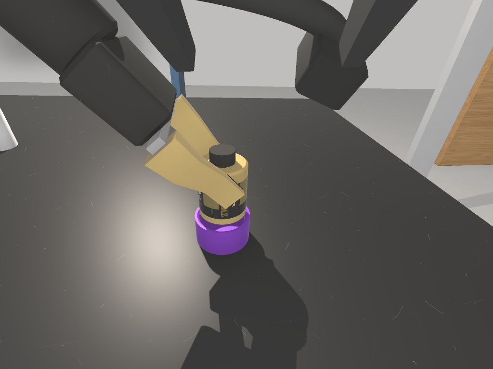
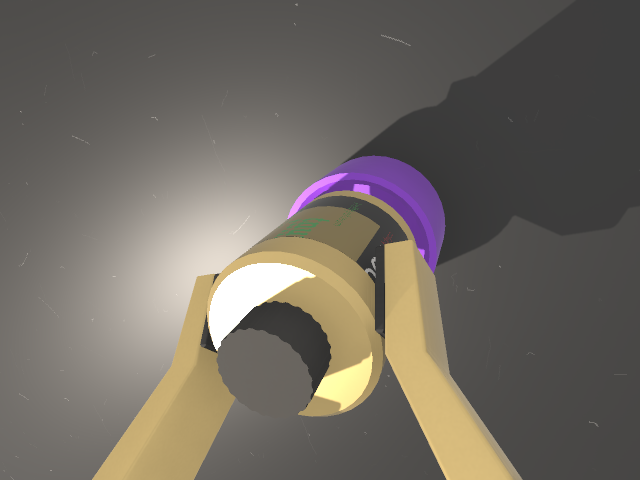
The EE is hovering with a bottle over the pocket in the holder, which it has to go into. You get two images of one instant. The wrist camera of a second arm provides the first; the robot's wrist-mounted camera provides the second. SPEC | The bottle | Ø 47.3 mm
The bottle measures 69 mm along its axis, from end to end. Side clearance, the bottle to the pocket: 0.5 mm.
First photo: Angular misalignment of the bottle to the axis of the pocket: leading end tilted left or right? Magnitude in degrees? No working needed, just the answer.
0°
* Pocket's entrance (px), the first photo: [222, 213]
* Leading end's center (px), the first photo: [222, 210]
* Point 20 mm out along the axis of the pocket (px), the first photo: [222, 198]
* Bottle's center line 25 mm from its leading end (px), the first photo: [222, 190]
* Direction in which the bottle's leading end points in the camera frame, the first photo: [-0.04, 0.84, 0.54]
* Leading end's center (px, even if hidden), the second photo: [352, 253]
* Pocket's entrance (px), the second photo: [356, 249]
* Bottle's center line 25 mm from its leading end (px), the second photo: [329, 284]
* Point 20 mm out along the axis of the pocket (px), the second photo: [339, 273]
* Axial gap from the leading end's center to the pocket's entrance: 4.1 mm
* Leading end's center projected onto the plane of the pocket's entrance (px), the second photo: [355, 249]
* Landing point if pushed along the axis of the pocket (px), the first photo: [223, 213]
